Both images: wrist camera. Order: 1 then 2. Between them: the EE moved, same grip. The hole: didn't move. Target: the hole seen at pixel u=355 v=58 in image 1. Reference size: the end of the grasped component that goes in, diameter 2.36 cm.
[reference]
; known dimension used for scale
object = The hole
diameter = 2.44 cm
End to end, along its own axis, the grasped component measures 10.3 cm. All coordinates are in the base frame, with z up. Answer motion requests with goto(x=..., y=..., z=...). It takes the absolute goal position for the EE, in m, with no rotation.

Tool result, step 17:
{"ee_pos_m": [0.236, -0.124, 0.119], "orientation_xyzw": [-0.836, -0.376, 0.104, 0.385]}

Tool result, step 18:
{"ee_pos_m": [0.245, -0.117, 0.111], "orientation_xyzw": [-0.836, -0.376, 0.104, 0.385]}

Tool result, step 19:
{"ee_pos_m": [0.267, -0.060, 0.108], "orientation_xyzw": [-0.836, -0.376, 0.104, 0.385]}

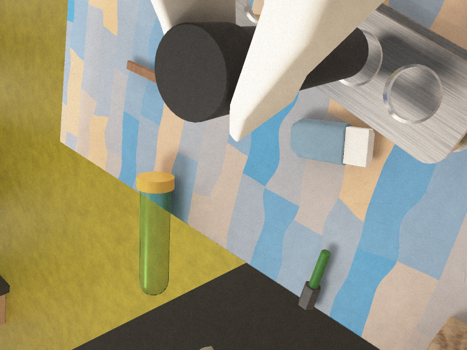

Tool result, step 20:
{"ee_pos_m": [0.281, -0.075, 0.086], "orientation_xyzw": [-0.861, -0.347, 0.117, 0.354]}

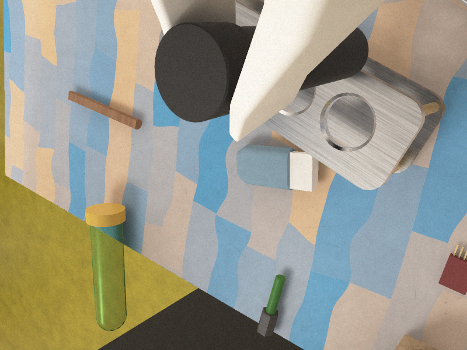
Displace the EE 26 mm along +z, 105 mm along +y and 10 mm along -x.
goto(x=0.271, y=0.030, z=0.112)

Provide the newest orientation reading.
[-0.861, -0.347, 0.117, 0.354]
